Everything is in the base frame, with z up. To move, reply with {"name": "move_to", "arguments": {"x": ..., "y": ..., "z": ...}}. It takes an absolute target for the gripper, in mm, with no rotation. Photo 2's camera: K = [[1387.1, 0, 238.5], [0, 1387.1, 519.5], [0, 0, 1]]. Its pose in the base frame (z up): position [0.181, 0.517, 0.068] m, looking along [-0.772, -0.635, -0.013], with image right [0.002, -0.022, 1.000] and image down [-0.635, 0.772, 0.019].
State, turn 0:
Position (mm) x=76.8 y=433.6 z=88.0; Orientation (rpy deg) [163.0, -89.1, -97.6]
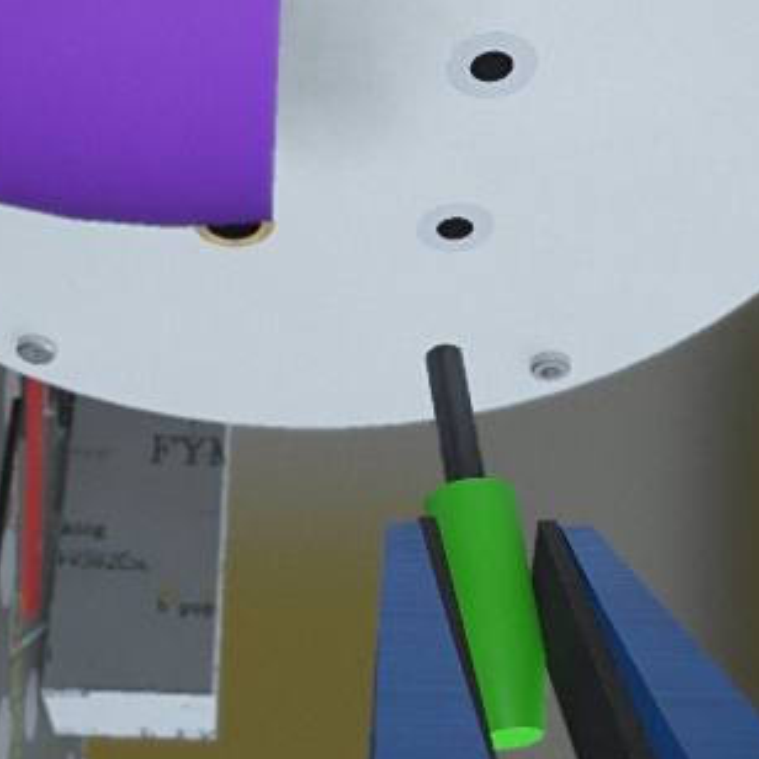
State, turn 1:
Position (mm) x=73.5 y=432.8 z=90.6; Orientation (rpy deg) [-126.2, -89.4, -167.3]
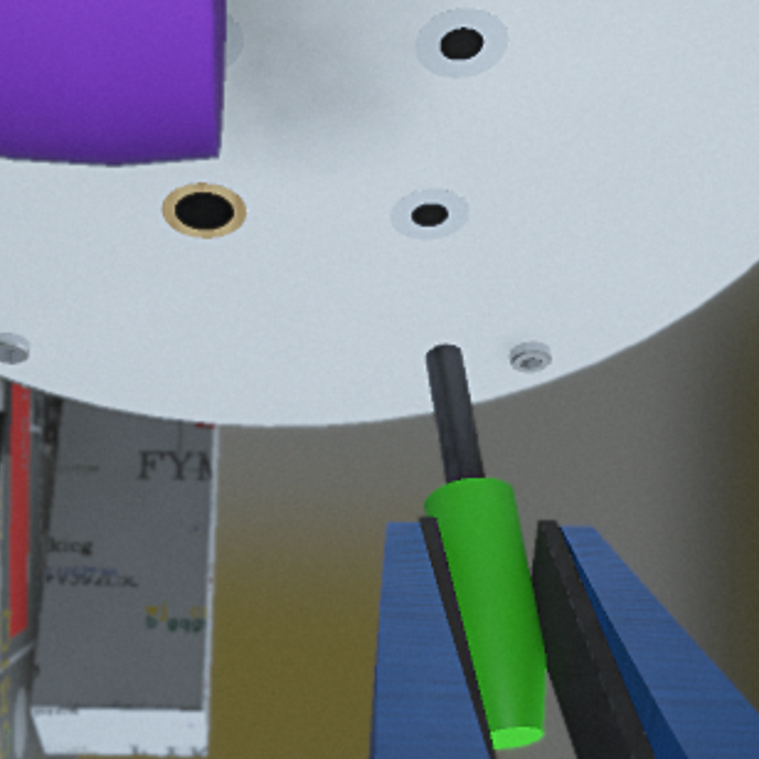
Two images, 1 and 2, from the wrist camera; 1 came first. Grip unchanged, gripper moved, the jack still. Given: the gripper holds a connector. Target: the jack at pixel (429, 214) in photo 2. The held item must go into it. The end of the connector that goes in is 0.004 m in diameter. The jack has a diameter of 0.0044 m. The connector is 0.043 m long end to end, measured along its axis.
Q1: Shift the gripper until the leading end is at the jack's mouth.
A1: {"name": "move_to", "arguments": {"x": 72.6, "y": 408.9, "z": 90.9}}
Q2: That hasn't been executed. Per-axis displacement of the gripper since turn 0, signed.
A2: x=-3.3 y=-0.8 z=2.6
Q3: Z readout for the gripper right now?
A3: 90.6 mm
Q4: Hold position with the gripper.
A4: {"name": "move_to", "arguments": {"x": 73.5, "y": 432.8, "z": 90.6}}
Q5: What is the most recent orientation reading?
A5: [-126.2, -89.4, -167.3]
